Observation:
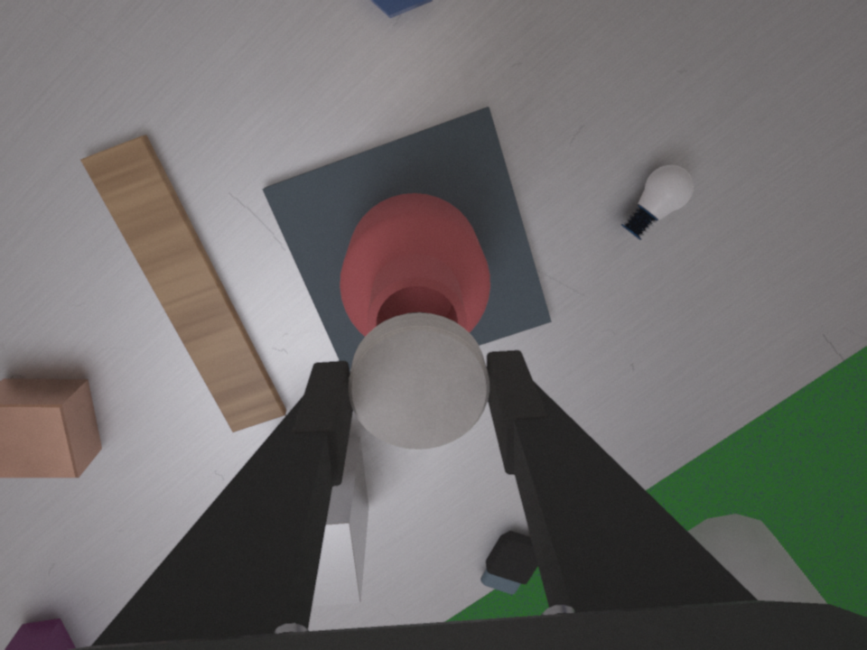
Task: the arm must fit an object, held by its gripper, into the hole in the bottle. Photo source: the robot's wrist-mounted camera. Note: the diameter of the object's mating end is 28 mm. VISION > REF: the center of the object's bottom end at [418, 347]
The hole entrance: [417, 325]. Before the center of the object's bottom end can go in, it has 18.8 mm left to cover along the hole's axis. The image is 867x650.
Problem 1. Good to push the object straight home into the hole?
Yes. It's lined up and straight, so guide it straight in.

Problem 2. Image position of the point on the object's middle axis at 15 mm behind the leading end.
[418, 368]

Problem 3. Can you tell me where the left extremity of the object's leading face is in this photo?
[380, 349]

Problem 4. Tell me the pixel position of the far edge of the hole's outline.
[418, 361]

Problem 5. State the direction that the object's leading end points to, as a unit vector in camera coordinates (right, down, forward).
[-0.03, -0.39, 0.92]

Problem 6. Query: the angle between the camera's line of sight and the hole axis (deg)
22.5

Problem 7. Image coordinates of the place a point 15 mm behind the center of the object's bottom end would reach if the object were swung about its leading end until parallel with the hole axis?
[419, 368]

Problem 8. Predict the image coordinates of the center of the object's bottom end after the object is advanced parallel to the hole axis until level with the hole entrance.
[417, 325]

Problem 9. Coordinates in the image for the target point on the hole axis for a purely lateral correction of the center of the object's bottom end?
[418, 347]
